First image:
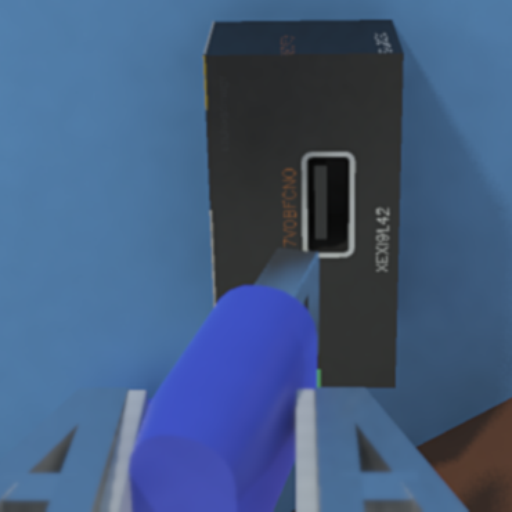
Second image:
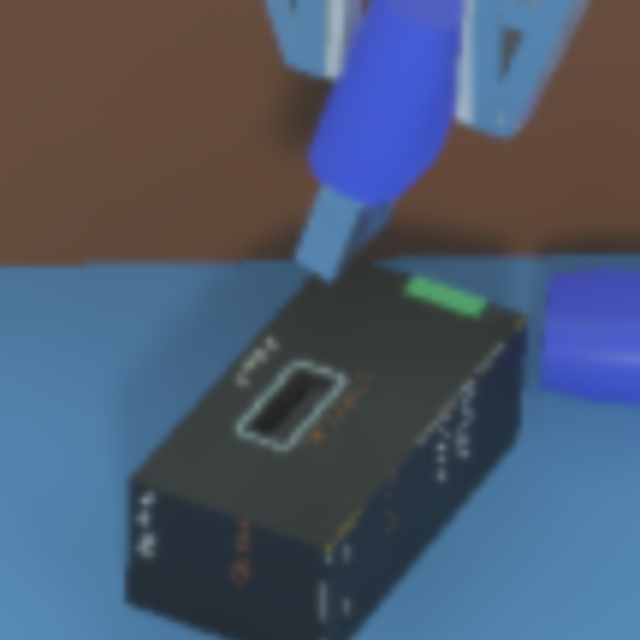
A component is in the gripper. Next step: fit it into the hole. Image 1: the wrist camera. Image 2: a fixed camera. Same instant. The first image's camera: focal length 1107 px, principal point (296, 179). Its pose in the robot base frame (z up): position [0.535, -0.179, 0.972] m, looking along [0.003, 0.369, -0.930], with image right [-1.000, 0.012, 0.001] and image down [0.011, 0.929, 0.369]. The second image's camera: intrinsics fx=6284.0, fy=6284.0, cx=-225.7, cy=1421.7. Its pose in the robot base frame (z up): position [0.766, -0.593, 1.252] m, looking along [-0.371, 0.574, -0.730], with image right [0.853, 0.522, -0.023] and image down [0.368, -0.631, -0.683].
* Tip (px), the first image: (298, 300)
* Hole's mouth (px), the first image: (328, 205)
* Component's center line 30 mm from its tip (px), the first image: (202, 475)
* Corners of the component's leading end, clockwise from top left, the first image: (277, 246), (319, 251), (319, 353), (278, 347)
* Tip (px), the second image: (340, 241)
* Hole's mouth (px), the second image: (291, 405)
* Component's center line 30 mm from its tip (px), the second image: (425, 18)
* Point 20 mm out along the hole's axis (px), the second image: (298, 246)
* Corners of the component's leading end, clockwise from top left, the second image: (349, 200), (386, 222), (330, 283), (292, 260)
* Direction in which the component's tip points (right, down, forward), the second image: [-0.21, 0.57, 0.79]
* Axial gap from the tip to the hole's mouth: 20.7 mm
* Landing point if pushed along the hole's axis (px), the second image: (331, 405)
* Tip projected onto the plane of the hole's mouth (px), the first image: (298, 220)
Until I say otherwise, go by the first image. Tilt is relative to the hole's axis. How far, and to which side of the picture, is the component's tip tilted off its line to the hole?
15° to the right
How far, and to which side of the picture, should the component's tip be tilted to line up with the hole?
15° to the left
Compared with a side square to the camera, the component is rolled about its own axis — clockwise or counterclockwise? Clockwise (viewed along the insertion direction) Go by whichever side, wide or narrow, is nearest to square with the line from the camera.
Counterclockwise
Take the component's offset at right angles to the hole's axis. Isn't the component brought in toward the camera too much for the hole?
No
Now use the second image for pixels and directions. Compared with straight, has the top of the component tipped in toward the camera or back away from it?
It has tipped 6 degrees in toward the camera.
